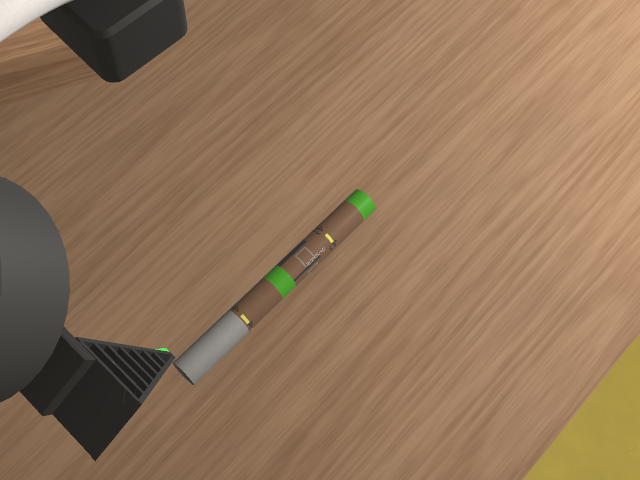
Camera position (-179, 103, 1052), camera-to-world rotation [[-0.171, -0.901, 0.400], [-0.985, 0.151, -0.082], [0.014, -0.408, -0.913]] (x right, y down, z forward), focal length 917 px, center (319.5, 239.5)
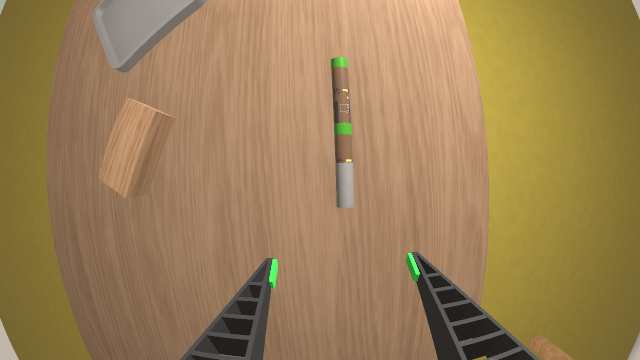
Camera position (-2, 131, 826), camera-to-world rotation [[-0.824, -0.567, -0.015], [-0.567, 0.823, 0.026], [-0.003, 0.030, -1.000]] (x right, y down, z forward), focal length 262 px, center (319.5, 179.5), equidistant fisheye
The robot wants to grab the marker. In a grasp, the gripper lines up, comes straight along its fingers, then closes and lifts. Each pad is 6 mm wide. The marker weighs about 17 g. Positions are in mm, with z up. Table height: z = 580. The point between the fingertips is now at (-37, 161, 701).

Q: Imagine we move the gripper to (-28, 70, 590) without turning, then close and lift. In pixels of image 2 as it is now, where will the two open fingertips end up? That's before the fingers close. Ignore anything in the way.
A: (346, 133) and (414, 133)

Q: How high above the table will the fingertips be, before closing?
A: 10 mm

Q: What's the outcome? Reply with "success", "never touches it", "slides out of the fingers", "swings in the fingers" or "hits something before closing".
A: hits something before closing

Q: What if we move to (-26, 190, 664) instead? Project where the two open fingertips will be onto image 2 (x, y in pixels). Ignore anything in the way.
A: (250, 266) and (349, 265)

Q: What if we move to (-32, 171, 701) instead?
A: (259, 270) and (387, 266)

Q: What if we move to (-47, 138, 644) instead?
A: (320, 217) and (411, 213)

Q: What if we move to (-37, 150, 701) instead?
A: (290, 244) and (419, 238)

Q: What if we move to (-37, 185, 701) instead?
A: (254, 294) and (379, 291)

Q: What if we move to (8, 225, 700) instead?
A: (164, 293) and (267, 303)

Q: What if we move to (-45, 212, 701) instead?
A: (243, 333) and (359, 334)

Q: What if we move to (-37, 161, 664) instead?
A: (286, 243) and (388, 239)
